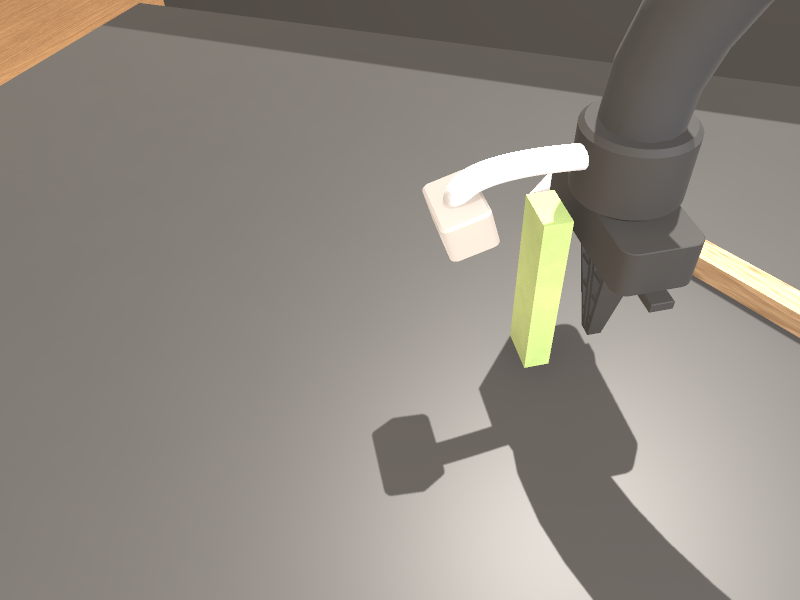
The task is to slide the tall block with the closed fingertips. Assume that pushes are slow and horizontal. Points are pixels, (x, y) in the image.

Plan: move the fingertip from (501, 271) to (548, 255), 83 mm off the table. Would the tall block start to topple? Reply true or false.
true
